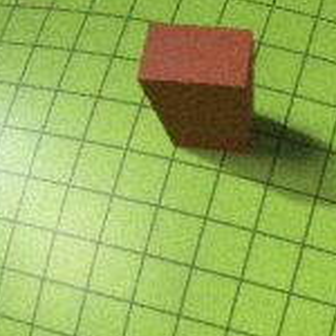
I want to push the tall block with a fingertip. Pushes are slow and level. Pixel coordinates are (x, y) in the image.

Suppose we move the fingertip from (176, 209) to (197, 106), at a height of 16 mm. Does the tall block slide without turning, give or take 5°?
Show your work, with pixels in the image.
In the image, it goes mostly up.
The center of mass is at (206, 97). Projected to the push's height, it's at (210, 114).
The push's line passes left of the center of mass.
Pushing up, left of the center of mass, turns it clockwise.
Answer: No
